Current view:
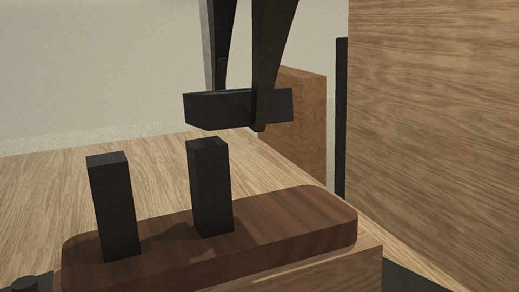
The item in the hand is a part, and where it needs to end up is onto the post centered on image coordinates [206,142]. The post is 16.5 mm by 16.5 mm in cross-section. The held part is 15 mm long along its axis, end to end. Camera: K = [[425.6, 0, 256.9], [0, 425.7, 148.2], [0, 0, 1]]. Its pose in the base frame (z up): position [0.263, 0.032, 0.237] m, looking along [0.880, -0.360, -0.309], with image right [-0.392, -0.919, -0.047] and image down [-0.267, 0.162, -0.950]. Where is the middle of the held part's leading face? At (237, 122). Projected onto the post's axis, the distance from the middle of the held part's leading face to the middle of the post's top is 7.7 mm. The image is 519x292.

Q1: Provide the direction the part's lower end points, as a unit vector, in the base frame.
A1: [-0.13, 0.03, -0.99]
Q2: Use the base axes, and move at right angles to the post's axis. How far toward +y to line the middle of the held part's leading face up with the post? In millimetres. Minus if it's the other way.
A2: 16.2
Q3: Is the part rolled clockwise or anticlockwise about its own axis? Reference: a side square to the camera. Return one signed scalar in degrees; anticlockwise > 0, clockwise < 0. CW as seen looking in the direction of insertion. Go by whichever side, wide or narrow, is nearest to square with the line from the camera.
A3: 19.4
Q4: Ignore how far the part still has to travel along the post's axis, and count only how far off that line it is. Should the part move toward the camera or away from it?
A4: toward
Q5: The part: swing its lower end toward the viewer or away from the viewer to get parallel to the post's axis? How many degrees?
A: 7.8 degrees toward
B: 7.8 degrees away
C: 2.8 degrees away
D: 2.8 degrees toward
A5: B
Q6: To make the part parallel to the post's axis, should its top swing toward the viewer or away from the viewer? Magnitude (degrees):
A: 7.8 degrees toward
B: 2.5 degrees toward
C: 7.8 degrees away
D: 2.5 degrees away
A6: A
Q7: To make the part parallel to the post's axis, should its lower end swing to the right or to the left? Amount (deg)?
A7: 0.5 degrees left
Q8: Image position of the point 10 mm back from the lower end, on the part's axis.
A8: (235, 101)
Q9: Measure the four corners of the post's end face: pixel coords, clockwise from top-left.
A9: (184, 140), (217, 135), (228, 143), (193, 149)
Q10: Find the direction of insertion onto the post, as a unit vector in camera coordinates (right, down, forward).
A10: [0.05, 0.95, 0.31]
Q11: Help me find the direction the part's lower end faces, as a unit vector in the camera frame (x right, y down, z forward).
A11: [0.07, 0.98, 0.18]
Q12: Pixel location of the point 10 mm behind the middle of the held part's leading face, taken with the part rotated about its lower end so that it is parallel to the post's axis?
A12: (235, 101)
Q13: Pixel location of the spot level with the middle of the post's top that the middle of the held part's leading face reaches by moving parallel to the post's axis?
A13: (238, 137)
